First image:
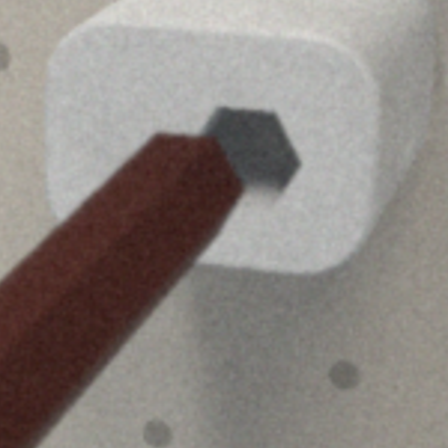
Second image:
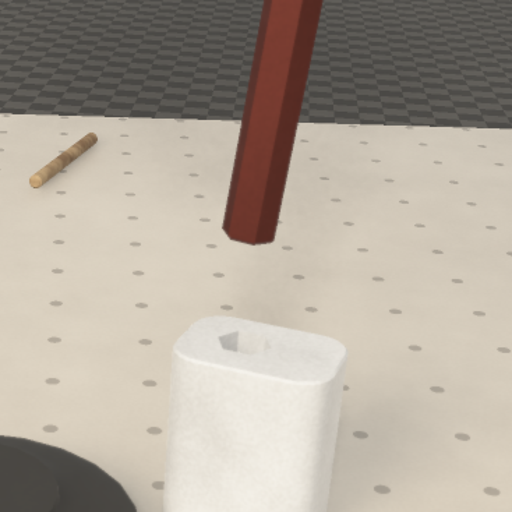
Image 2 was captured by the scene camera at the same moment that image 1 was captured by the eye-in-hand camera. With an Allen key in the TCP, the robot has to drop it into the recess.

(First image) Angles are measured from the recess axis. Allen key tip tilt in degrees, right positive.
4
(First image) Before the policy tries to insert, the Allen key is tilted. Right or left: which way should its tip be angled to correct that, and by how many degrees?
Left, 4 degrees
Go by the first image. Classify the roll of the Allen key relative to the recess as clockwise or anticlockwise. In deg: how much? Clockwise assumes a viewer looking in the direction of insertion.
2 degrees anticlockwise
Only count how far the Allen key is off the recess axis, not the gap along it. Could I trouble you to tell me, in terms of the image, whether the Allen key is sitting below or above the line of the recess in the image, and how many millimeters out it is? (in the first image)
Above, 3.6 mm
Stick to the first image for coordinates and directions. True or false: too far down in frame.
False
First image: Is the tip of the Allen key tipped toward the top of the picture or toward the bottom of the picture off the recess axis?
Up
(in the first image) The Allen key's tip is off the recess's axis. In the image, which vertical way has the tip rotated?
Up
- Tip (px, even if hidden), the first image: (189, 182)
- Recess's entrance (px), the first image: (243, 159)
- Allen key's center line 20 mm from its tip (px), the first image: (103, 272)
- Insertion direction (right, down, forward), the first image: [0.24, -0.34, 0.91]
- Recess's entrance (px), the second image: (244, 342)
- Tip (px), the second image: (247, 237)
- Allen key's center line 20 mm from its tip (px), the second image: (268, 127)
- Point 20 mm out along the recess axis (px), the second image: (253, 243)
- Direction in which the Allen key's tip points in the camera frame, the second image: [-0.14, 0.89, 0.42]
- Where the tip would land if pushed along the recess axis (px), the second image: (237, 349)
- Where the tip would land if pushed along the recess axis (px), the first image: (248, 120)
